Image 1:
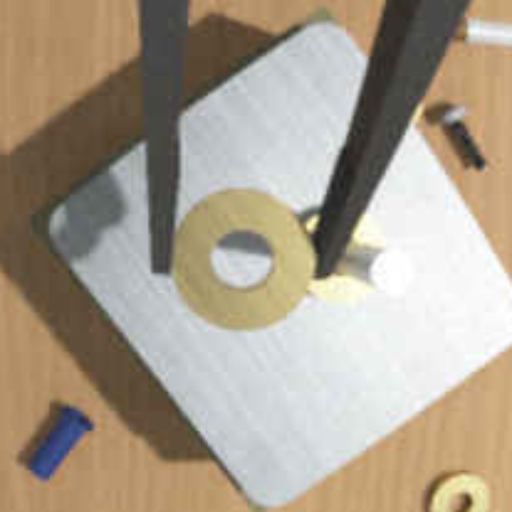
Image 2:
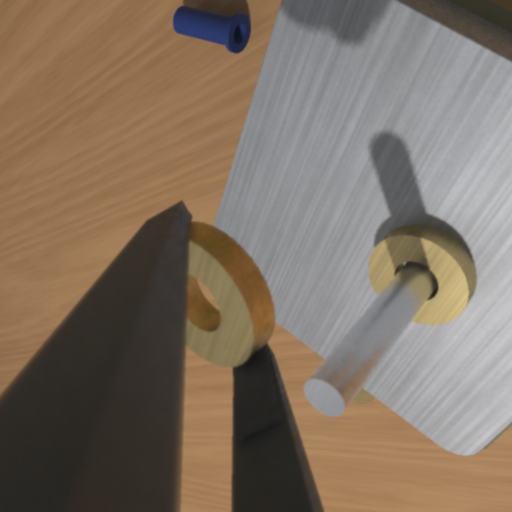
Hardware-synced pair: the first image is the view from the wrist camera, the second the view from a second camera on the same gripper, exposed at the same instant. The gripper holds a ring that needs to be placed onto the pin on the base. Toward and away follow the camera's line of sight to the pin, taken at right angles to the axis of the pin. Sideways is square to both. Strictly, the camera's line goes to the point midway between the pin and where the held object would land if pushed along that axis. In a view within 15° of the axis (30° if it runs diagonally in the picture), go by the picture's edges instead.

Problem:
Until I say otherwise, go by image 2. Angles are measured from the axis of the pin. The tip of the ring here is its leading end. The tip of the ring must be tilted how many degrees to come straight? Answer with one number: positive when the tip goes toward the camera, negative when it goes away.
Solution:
-3°
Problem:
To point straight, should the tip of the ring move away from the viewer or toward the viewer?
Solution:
away
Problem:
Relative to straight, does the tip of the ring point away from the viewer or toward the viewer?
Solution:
toward
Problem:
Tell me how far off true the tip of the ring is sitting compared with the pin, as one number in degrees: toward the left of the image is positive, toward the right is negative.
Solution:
-5°
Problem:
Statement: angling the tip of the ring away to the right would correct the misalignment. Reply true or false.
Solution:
false
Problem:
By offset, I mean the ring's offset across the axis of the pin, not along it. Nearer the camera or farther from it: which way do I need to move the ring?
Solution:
Farther from it.
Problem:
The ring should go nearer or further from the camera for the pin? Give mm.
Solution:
Further, 20.4 mm.
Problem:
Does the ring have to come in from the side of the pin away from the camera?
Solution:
No
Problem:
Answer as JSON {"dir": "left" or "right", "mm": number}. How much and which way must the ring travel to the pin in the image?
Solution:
{"dir": "right", "mm": 32.8}
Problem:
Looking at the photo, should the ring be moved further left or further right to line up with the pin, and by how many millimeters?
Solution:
Further right, 32.8 mm
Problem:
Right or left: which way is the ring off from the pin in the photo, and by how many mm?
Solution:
Left, 32.8 mm
